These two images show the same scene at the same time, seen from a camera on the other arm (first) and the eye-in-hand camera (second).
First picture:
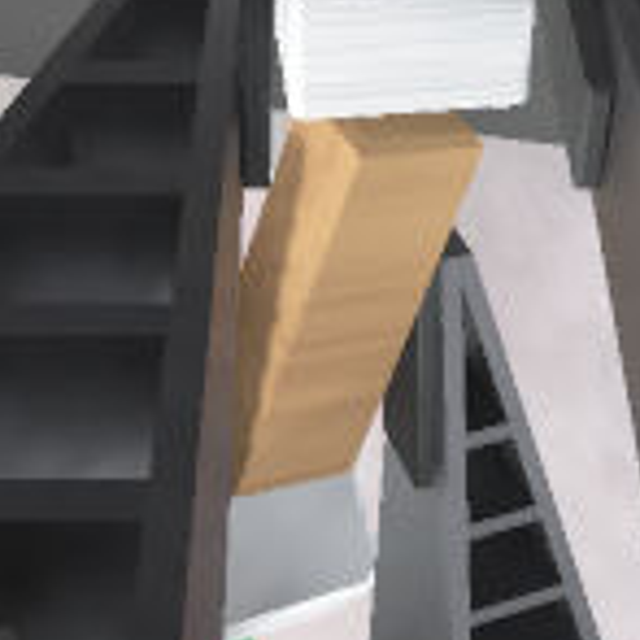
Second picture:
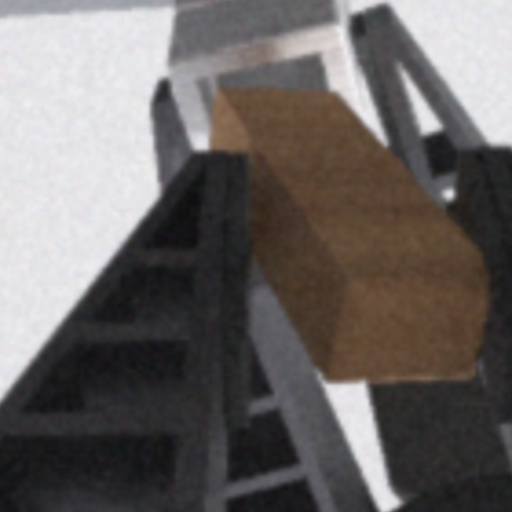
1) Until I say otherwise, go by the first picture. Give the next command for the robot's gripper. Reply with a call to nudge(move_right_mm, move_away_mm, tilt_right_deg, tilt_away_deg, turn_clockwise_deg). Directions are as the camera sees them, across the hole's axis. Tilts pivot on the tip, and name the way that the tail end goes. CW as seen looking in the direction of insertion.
nudge(-0.2, -0.1, 17, 2, -24)

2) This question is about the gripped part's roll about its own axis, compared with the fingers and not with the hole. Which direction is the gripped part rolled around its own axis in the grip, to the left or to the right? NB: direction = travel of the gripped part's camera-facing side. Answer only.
right
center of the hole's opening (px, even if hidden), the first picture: (396, 63)
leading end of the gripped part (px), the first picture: (397, 108)
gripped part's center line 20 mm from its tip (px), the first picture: (336, 269)
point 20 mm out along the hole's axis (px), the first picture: (394, 233)
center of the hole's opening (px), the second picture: (269, 107)
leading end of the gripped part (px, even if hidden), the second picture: (268, 128)
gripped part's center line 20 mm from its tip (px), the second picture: (323, 204)
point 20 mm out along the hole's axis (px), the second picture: (270, 196)
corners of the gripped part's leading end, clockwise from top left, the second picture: (221, 91), (324, 95), (311, 162), (211, 161)
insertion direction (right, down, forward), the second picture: [0.00, -0.55, 0.83]
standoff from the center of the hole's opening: 5 mm
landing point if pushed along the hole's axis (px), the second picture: (267, 107)
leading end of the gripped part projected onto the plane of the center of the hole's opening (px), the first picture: (398, 63)
